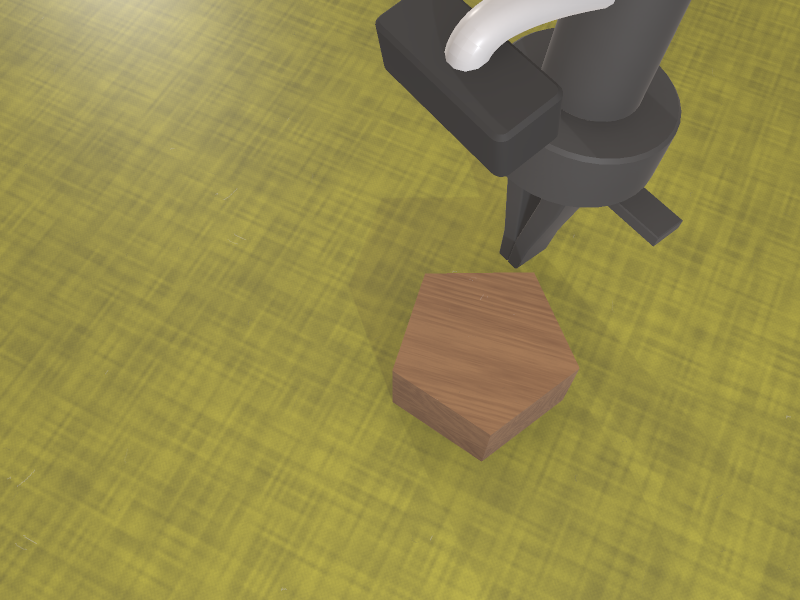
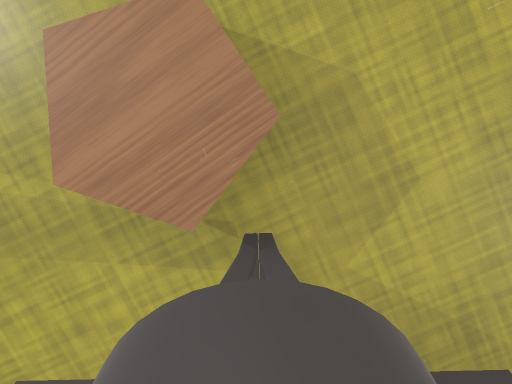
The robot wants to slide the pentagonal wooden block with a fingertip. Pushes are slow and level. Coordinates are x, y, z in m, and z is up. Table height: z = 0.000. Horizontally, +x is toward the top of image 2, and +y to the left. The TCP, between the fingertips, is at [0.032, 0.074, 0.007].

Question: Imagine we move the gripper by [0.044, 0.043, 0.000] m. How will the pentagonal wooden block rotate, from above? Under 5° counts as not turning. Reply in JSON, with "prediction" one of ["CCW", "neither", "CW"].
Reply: {"prediction": "CW"}

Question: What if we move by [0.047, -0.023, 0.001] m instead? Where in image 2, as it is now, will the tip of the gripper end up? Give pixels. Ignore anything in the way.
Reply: [312, 152]

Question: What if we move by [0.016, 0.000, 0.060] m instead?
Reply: [260, 272]
